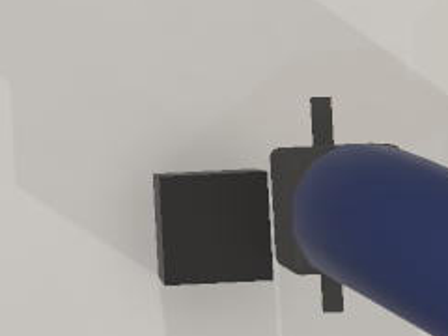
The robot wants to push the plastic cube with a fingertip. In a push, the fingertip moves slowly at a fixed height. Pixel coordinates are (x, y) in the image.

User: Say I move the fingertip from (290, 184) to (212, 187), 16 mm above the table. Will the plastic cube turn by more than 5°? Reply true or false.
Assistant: true

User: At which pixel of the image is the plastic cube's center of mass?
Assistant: (211, 225)

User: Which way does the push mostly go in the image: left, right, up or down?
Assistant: left
